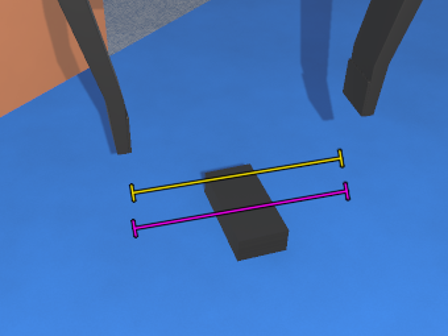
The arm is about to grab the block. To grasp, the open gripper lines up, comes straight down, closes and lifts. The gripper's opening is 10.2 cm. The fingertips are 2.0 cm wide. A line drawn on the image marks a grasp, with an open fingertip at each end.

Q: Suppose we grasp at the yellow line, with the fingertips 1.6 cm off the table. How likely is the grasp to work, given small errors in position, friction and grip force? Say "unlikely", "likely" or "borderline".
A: unlikely
